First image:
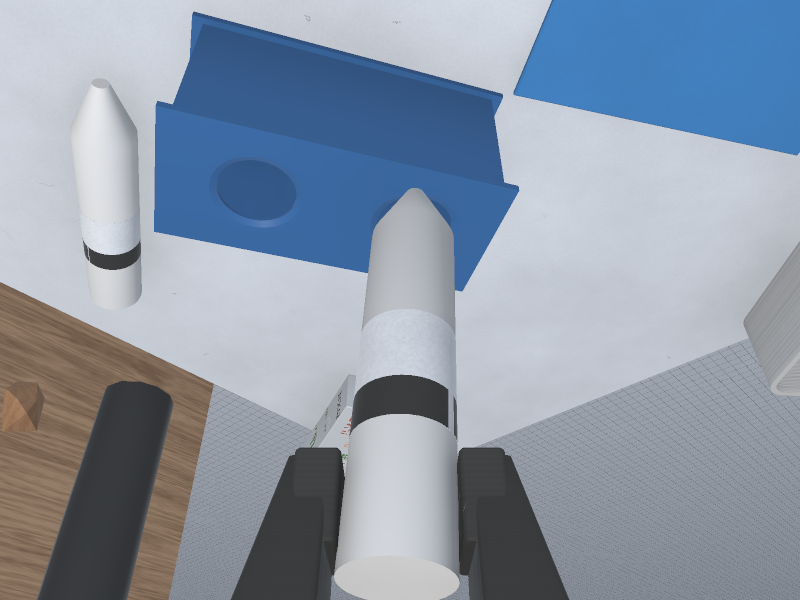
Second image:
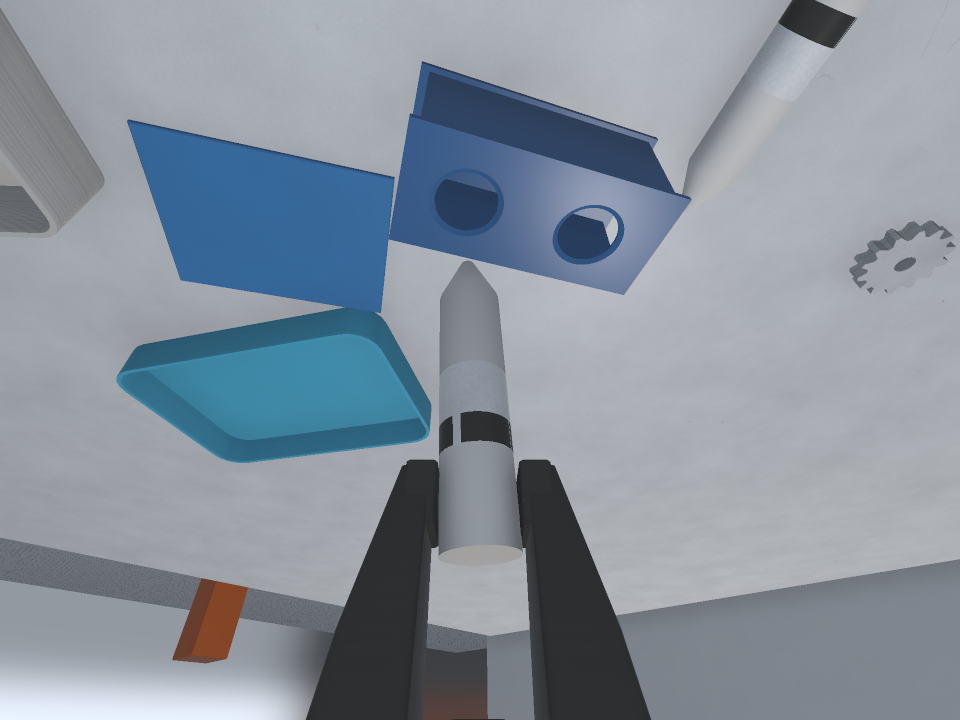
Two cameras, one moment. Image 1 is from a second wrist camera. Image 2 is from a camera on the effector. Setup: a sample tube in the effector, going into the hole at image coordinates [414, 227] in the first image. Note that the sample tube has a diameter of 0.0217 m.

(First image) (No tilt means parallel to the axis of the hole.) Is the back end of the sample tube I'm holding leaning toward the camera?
Yes.
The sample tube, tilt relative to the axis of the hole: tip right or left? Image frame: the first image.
right
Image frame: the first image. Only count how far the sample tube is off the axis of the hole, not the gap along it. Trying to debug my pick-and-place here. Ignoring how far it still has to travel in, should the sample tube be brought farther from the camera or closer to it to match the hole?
Farther
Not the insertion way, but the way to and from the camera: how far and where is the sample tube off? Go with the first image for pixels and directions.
21.5 mm too close to the camera
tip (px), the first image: (415,195)
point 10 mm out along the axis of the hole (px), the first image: (414,250)
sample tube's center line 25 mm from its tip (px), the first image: (412,254)
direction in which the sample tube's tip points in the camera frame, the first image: [0.05, -0.72, 0.69]
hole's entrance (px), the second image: (466,204)
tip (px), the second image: (467,265)
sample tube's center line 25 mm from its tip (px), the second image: (469,312)
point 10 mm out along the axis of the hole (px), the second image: (466,219)
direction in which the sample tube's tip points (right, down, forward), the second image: [-0.05, -0.81, 0.59]
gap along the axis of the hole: 9.0 mm
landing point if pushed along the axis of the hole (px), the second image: (467,251)
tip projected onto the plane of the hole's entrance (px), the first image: (414,174)
